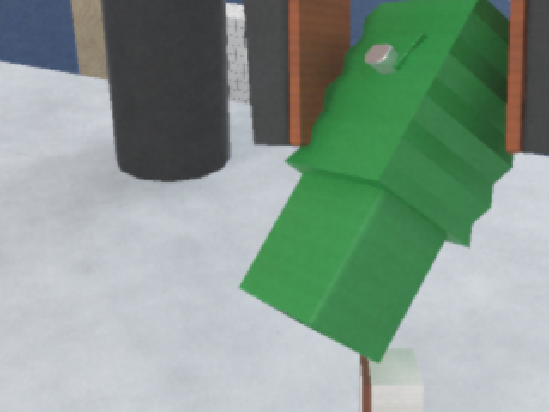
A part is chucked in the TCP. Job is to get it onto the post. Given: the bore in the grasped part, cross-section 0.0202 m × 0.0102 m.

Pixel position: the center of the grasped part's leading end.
(305, 324)
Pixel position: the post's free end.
(389, 365)
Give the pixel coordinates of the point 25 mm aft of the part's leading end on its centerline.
(379, 190)
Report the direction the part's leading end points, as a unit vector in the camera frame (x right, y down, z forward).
[-0.48, 0.87, -0.11]
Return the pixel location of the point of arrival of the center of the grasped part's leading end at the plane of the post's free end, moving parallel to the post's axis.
(305, 366)
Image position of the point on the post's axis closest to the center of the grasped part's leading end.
(389, 323)
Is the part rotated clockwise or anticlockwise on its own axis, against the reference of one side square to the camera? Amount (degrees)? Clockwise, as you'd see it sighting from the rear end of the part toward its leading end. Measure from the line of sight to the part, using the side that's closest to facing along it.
34 deg anticlockwise
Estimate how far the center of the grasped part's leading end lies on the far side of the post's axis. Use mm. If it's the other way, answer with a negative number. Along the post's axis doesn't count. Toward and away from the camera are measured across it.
-0.7
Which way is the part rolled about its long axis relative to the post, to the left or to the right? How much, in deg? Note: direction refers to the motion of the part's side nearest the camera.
32 deg right
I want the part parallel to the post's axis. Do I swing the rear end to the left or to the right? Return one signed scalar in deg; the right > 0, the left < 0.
-29
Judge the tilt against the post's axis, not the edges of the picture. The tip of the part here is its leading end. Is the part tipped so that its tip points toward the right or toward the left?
Its tip points toward the left.
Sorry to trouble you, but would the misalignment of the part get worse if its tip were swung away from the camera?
No
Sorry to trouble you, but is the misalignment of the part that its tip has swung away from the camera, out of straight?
No
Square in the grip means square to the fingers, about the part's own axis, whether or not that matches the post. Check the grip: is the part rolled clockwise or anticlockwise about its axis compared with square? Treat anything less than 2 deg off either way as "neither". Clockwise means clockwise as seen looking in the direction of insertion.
clockwise
